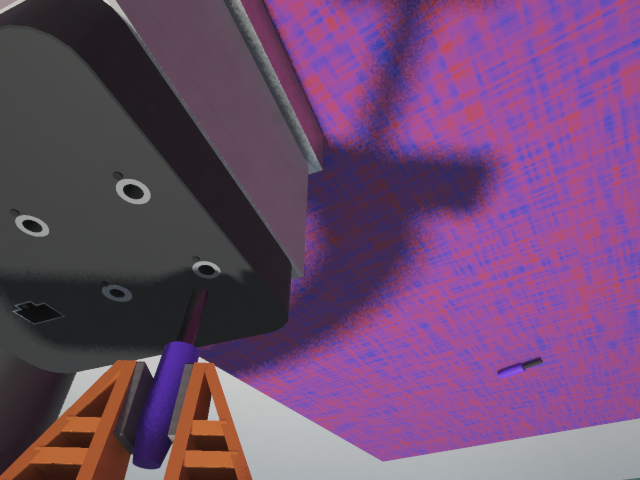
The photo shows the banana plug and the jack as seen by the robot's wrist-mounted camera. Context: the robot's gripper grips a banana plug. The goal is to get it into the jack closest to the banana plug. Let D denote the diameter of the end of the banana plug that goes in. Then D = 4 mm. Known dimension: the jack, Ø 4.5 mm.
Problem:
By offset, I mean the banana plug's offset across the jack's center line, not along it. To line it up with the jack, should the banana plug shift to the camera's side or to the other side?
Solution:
the other side

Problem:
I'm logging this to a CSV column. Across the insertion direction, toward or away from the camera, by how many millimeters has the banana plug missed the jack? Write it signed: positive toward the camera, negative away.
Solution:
0.8

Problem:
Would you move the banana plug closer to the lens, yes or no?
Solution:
No

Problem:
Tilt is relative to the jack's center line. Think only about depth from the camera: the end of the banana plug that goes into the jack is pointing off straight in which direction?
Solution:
Away from the camera

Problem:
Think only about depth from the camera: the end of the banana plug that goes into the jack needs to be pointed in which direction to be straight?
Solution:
Toward the camera

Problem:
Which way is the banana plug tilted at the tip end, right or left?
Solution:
Right

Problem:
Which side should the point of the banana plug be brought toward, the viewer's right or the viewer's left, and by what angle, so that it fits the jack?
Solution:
The viewer's left, 3°

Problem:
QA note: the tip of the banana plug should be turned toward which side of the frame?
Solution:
Left
